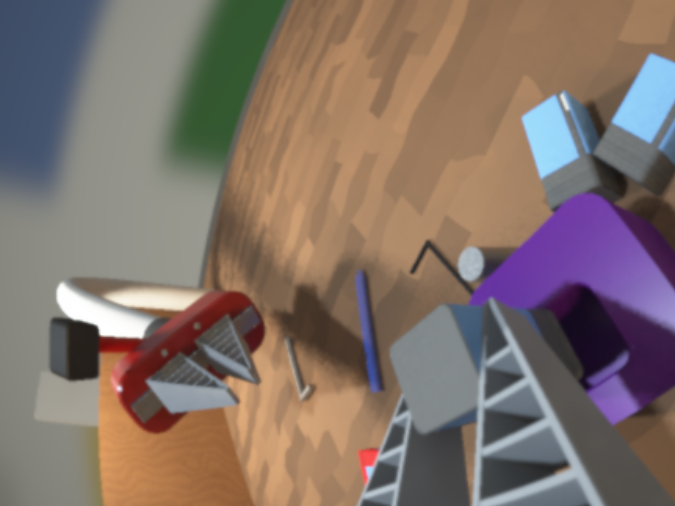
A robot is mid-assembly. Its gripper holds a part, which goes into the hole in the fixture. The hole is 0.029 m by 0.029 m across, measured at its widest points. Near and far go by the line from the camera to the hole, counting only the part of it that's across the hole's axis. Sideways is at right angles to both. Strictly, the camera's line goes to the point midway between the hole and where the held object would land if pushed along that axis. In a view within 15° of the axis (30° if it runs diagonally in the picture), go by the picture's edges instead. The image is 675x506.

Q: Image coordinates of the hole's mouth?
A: [572, 344]

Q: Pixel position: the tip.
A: [538, 359]

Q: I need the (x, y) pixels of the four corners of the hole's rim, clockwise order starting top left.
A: [519, 331], [582, 278], [633, 358], [560, 406]

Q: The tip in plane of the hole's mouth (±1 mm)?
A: yes

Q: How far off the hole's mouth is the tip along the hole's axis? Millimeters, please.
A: 1 mm

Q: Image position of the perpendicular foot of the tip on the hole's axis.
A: [570, 344]

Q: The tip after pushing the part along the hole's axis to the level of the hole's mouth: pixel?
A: [539, 359]

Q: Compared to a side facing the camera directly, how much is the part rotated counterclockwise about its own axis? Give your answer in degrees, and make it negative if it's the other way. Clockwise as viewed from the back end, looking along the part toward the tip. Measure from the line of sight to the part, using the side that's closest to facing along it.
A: 21

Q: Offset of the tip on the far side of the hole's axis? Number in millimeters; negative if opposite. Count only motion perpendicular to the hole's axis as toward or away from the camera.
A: 13

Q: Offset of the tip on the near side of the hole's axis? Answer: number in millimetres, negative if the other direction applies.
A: -13

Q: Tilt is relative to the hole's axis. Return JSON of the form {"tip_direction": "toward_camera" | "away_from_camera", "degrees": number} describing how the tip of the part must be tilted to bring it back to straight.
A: {"tip_direction": "toward_camera", "degrees": 3}

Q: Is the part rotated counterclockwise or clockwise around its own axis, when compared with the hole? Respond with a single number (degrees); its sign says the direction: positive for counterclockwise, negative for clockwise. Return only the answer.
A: -2

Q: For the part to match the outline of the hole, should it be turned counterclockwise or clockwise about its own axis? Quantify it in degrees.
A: 2° counterclockwise
